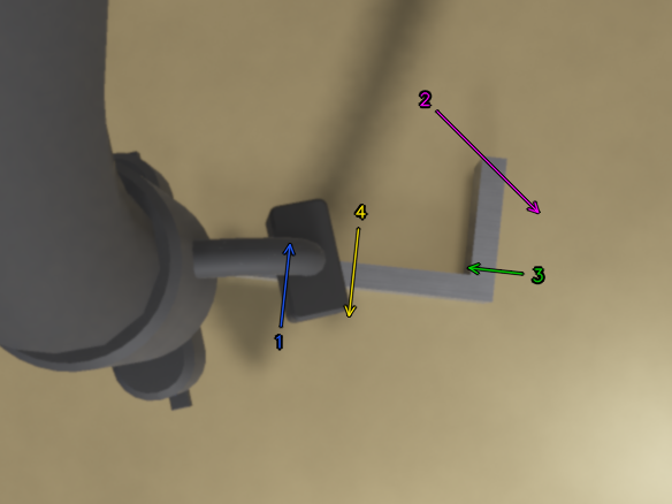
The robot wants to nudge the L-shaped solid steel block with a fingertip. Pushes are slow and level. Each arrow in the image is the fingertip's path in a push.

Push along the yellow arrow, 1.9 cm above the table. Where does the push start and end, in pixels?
From (358, 228) to (349, 315)

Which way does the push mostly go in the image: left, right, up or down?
down

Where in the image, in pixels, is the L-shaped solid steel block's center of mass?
(392, 259)

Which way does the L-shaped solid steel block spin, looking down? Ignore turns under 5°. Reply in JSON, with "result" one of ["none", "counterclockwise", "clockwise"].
{"result": "counterclockwise"}
